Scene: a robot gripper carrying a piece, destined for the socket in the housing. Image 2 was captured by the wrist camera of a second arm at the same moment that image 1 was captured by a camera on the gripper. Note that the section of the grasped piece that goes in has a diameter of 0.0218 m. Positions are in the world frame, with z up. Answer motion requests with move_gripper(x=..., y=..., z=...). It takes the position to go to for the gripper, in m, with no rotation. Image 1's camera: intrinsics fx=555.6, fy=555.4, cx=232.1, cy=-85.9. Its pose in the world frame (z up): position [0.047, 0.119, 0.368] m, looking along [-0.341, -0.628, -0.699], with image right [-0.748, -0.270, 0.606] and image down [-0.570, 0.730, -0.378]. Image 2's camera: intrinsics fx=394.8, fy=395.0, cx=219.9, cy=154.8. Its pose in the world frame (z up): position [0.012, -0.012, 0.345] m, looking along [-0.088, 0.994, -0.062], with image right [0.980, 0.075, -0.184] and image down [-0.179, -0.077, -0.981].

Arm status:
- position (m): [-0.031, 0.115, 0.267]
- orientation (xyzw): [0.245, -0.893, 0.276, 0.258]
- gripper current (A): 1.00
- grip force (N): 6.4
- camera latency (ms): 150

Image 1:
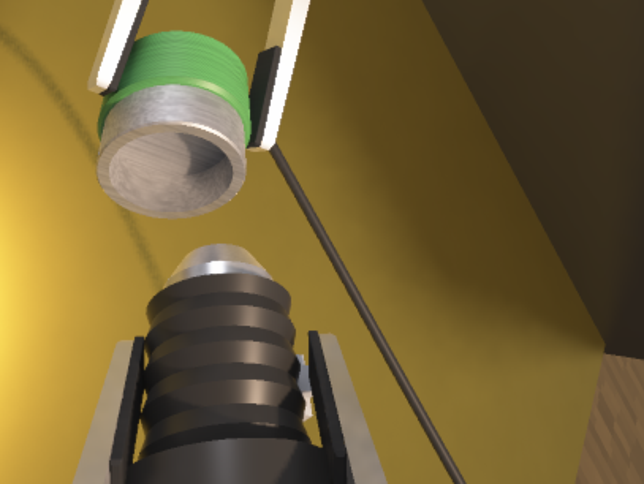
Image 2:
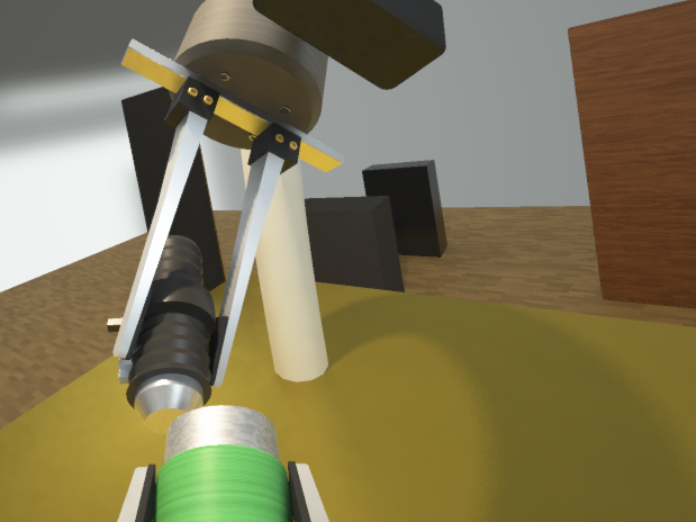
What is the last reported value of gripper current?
1.00 A
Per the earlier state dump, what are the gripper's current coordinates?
[-0.031, 0.115, 0.267]
